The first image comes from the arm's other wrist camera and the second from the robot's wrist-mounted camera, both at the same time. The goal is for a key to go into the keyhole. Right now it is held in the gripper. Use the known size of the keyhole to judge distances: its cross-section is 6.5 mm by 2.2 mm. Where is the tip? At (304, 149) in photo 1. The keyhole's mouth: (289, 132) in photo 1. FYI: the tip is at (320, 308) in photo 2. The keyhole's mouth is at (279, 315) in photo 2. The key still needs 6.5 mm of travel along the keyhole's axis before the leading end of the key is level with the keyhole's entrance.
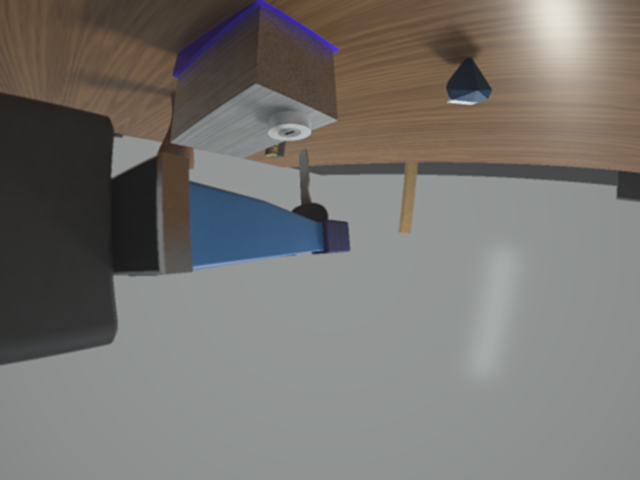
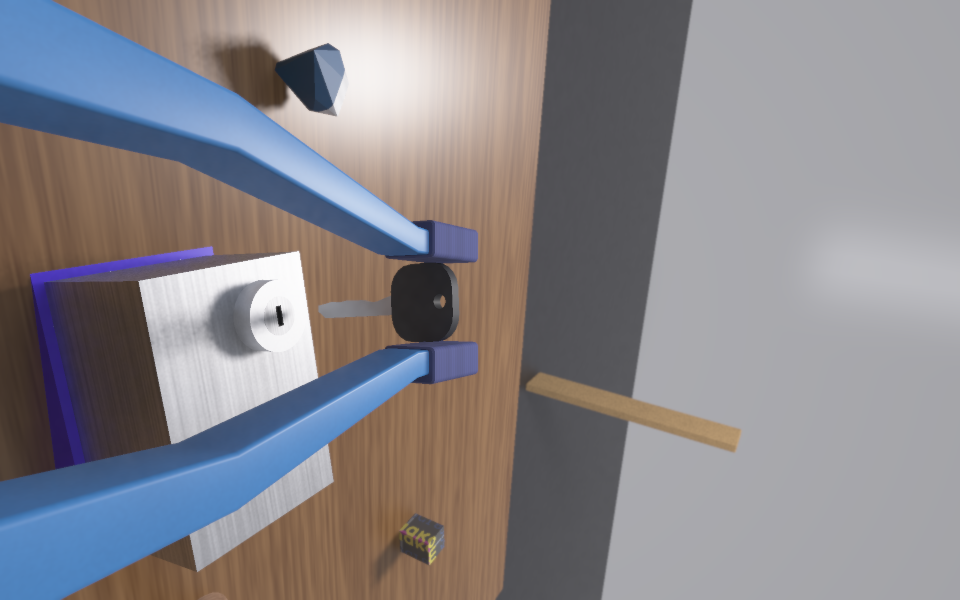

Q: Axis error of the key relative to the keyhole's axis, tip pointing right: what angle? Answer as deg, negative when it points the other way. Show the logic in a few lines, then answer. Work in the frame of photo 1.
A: Tip at (304, 149)
30 mm back along its center line: (307, 202)
If it were straight, that would be at (306, 203)
The difference has a component of 0.7 px right
At about 1.94 px/mm, that's 0.7 / 1.94 = 0.4 mm
Its rear end leans asin(0.4 / 30) = 1° that way, so its tip points left
=> -1

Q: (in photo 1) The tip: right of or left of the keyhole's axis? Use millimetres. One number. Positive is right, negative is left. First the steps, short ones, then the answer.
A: Tip at (304, 149), keyhole at (289, 132)
Gap along the axis ≈ 6.5 mm
Pushed straight in, it lands at (304, 138)
Its miss has a component of 14.5 px right
Scale that way ≈ 1.88 px/mm
Offset = 14.5 / 1.88 = 7.7 mm
=> 7.7

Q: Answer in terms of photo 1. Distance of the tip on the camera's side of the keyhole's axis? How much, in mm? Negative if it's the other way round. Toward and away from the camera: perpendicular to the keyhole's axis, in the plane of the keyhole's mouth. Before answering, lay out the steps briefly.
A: Photo 1: tip at (304, 149), keyhole at (289, 132)
Photo 2: tip at (320, 308), keyhole at (279, 315)
Let g be the gap along the axis, d the offset away from photo 1's camera, and s the offset to the right in photo 1
s ≈ 7.7 mm
In photo 1 it looks 9.0 mm out along the axis: 0.92 g + 0.39 d - 0.01 s = 9.0
In photo 2 it looks -2.7 mm across the axis (down is positive): 0.49 d - 0.87 s = -2.7
Solving: g = 6.4 mm, d = 8.2 mm
=> -8.2

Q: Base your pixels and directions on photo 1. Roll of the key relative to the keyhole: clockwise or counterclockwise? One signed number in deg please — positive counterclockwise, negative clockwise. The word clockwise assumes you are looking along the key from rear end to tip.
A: -12

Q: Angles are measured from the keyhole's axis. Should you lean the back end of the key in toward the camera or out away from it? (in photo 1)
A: away

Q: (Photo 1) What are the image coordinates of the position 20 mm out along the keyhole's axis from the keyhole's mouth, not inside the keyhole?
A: (290, 169)

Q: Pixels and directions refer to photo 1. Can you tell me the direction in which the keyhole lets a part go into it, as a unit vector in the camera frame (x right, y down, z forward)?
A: [-0.04, -1.00, 0.07]

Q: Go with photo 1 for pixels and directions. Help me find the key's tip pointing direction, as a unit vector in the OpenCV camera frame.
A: [-0.06, -0.98, 0.16]

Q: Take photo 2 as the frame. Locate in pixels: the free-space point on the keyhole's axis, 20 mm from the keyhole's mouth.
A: (327, 317)

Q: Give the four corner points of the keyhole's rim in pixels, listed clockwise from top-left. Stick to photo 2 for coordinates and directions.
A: (275, 306), (280, 304), (283, 325), (278, 326)

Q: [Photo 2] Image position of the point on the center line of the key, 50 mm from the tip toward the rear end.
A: (446, 301)

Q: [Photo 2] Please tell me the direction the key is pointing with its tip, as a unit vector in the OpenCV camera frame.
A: [-0.83, 0.05, 0.56]

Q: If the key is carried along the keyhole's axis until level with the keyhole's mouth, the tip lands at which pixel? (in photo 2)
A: (306, 308)

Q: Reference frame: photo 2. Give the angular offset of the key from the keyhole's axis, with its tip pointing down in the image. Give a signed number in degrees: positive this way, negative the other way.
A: 3

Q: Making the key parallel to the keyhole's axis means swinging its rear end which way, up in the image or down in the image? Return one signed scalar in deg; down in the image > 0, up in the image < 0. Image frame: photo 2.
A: 3
